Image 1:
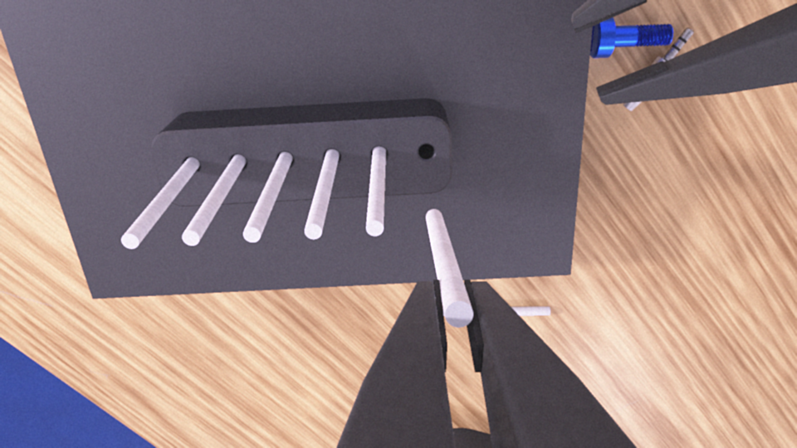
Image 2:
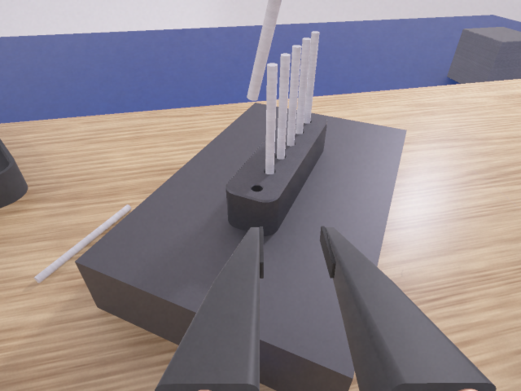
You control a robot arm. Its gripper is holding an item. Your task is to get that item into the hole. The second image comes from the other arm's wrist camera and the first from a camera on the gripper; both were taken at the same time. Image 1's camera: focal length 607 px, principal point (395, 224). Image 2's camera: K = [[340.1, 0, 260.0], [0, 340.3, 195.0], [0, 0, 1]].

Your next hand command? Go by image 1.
Swing the item's tail end 14° farther from the camera, pivoting on its tip. Move the item 2.0 mm closer to the camera. Then push it straight in.
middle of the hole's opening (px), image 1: (426, 152)
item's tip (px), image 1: (434, 217)
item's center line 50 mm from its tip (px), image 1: (449, 276)
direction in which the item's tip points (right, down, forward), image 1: [0.01, -0.23, 0.97]
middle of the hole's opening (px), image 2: (257, 187)
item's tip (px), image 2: (252, 97)
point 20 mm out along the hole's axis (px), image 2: (257, 150)
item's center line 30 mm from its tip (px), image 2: (271, 16)
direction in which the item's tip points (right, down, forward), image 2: [-0.22, 0.70, 0.68]
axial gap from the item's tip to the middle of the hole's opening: 42.9 mm
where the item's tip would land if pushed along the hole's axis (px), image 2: (253, 186)
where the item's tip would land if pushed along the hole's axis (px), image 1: (426, 158)

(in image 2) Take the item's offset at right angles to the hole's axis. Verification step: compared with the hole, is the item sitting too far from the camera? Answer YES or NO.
YES

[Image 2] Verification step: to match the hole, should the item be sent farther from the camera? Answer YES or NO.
NO

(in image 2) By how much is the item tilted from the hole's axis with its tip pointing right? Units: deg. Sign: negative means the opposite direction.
-13

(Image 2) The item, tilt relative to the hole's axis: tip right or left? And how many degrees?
left, 13°
